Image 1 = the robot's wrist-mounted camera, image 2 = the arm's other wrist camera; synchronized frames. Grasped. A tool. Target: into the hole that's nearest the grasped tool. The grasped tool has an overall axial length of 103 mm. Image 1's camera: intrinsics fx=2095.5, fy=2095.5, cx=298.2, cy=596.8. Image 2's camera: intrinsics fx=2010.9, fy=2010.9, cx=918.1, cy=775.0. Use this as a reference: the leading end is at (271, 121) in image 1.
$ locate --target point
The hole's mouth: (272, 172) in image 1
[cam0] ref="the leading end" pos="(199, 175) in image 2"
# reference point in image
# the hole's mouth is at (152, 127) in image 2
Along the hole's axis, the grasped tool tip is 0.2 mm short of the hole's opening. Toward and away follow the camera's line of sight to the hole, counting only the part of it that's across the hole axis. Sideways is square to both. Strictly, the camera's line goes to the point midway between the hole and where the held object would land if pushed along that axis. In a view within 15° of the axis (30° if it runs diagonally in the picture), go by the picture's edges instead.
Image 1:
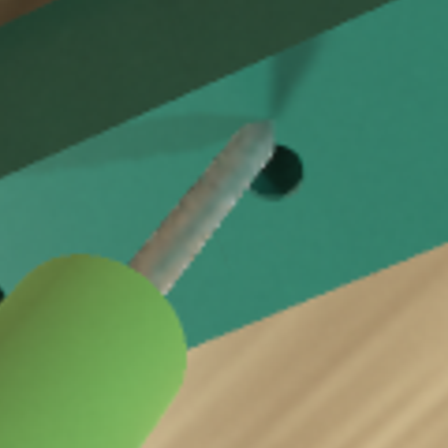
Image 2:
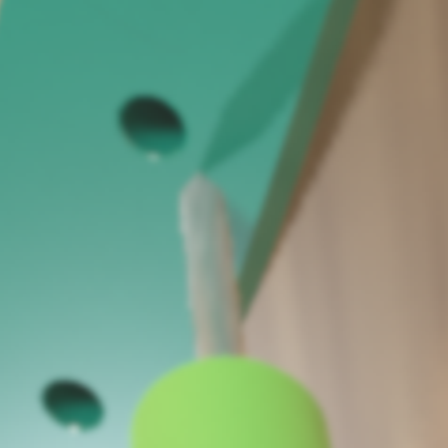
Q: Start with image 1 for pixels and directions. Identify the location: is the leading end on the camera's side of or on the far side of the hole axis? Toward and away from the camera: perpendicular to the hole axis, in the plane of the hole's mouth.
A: camera's side

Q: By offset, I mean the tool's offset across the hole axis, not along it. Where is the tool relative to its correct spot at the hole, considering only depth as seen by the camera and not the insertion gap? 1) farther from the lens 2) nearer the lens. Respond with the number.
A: 2

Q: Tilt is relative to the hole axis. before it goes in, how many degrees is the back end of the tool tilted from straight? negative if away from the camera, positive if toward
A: +9°

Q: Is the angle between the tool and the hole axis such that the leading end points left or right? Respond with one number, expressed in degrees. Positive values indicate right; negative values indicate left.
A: +15

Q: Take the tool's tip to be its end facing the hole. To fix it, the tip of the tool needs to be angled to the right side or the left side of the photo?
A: It needs to be angled to the left side.
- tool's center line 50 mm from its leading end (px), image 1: (44, 408)
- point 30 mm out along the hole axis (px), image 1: (269, 398)
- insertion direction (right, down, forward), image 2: [0.00, -0.68, 0.74]
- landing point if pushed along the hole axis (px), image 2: (200, 173)
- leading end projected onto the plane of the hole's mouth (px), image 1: (271, 120)
